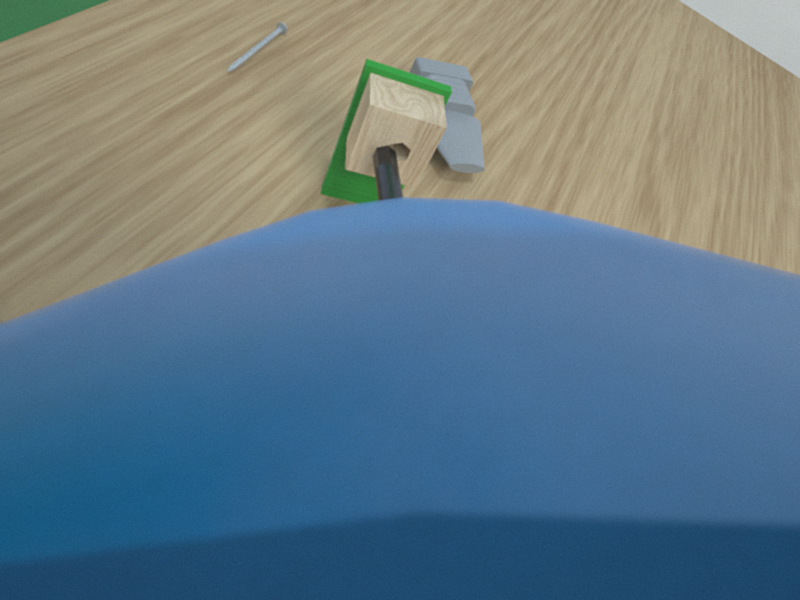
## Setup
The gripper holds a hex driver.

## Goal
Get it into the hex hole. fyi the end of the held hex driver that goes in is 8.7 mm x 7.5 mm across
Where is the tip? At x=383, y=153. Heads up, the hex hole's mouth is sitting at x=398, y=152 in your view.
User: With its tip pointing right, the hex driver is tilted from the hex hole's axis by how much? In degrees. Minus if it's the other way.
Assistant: -5
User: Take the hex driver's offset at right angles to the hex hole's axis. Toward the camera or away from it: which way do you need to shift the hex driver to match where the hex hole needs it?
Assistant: Away
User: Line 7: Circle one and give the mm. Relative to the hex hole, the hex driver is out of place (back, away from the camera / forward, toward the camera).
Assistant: Forward, toward the camera, 2.0 mm
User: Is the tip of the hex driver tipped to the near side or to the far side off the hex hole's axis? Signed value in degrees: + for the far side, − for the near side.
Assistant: -2
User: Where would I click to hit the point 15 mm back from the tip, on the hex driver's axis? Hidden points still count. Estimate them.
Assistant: x=388, y=182
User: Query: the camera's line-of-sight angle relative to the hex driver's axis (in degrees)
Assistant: 42 degrees
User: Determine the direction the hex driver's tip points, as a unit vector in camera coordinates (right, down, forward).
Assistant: [-0.12, -0.83, 0.55]
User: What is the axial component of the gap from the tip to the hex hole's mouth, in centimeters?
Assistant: 0.27 cm
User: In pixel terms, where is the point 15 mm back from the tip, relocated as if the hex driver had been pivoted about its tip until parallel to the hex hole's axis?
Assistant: x=384, y=181
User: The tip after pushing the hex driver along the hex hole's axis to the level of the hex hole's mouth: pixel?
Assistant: x=383, y=148
